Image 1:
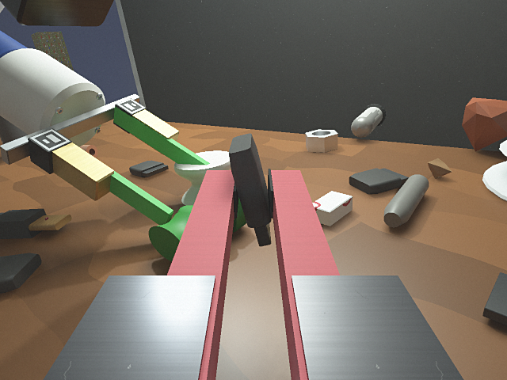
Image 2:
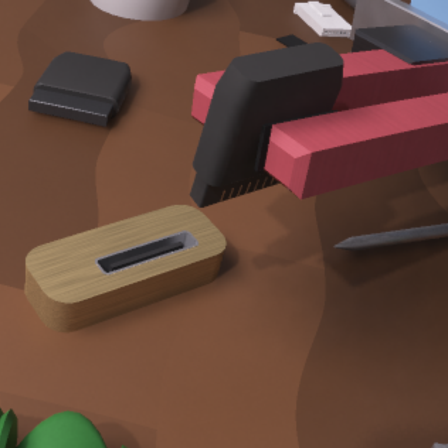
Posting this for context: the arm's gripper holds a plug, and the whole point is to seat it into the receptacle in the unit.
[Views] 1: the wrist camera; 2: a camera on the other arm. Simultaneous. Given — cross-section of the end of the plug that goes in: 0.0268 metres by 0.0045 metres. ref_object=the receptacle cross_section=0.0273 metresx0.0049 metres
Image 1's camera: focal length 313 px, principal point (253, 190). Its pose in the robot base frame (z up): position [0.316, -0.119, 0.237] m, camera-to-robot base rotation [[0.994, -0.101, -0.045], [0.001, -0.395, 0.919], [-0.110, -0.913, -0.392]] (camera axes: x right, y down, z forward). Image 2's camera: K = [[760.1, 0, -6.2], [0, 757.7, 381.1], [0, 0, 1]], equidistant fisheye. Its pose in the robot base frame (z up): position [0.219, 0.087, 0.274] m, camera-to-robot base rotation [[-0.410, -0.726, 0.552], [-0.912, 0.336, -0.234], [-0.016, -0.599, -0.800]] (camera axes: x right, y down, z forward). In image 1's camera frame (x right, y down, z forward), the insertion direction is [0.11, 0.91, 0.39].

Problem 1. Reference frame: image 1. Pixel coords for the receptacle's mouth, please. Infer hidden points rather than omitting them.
(305, 270)
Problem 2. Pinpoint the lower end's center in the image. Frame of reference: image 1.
(264, 227)
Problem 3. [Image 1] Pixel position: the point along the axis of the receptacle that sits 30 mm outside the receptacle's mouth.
(302, 212)
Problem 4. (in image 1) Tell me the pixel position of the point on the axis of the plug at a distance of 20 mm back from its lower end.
(251, 181)
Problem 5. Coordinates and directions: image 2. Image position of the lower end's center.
(243, 186)
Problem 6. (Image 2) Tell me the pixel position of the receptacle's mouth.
(148, 251)
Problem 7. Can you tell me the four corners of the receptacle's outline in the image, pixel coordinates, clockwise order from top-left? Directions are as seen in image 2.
(96, 260), (186, 231), (197, 243), (106, 273)
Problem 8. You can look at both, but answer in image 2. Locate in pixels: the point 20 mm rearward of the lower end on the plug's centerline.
(269, 119)
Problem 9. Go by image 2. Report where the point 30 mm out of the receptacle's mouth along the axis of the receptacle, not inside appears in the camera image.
(164, 155)
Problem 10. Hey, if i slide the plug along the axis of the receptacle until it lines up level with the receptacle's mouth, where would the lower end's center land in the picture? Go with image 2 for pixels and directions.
(217, 283)
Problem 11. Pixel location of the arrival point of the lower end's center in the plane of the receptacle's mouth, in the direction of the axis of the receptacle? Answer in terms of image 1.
(271, 288)
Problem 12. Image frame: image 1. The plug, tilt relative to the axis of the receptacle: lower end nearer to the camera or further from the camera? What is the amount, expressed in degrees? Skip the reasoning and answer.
1 degree nearer
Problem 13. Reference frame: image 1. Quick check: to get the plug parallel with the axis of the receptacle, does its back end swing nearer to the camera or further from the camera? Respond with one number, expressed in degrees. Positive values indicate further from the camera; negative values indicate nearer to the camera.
-1
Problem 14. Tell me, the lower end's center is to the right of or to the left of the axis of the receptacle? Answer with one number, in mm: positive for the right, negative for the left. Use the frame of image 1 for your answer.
-15.8
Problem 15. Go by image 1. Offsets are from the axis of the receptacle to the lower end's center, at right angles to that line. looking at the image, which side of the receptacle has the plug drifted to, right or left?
left
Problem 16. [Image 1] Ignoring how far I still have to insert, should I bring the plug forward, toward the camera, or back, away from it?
I should bring it back.
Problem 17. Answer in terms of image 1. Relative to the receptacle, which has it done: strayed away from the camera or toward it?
toward
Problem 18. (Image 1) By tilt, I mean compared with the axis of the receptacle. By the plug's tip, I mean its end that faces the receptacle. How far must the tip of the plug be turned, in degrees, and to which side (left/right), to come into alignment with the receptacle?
8 degrees, left
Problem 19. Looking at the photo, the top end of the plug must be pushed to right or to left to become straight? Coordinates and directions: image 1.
right
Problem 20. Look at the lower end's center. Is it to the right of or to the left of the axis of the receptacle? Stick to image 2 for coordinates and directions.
Right
